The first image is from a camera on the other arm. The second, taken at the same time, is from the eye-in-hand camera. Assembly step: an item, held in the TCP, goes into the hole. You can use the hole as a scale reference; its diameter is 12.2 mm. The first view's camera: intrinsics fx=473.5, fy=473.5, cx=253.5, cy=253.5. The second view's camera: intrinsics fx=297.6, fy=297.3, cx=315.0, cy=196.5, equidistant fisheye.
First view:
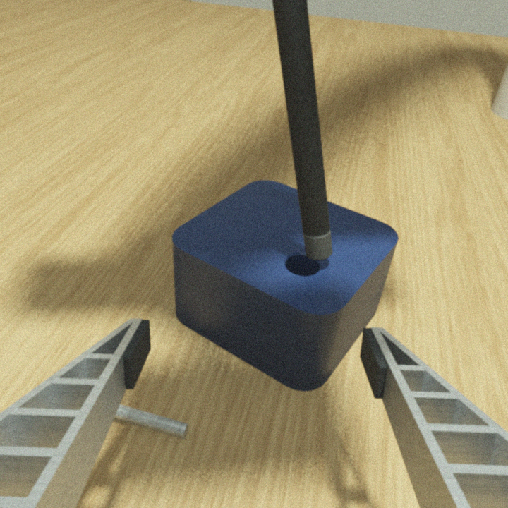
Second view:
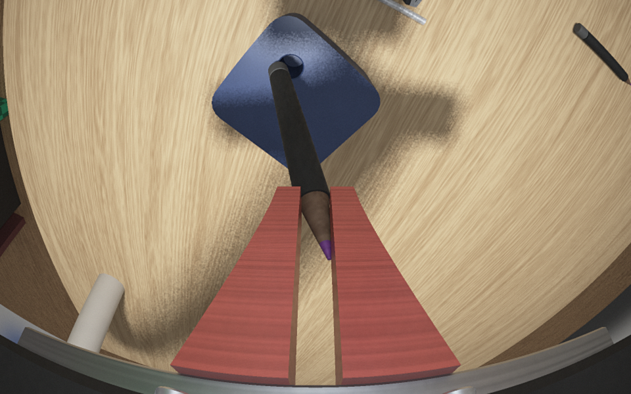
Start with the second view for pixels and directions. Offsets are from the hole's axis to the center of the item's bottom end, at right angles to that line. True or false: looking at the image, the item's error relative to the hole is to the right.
False
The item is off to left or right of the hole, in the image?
Left
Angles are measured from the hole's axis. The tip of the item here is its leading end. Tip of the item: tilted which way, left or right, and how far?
12° to the left
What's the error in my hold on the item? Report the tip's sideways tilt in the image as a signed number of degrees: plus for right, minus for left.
-12°
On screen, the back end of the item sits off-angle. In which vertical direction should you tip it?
Up
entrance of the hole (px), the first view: (302, 263)
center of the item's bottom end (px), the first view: (319, 255)
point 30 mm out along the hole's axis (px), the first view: (314, 188)
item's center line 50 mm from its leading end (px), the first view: (302, 110)
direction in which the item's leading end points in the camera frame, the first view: [0.17, 0.87, 0.47]
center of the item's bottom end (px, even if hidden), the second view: (277, 69)
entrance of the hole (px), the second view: (290, 67)
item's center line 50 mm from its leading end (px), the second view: (293, 127)
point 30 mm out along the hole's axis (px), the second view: (284, 84)
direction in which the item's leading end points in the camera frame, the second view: [-0.21, -0.73, 0.65]
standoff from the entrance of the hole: 3.2 mm
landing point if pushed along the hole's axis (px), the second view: (278, 68)
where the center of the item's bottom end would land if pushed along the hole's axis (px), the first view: (318, 262)
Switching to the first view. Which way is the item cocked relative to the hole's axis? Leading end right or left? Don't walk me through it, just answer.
right
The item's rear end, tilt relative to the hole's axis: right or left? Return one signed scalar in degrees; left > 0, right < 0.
15
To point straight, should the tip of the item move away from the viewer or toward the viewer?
away
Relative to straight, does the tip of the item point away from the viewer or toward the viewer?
toward
